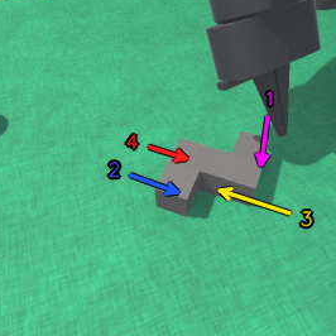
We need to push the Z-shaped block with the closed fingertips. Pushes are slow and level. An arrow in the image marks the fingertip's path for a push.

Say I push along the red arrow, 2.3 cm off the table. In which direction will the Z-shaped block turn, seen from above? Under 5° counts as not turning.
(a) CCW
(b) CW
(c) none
c
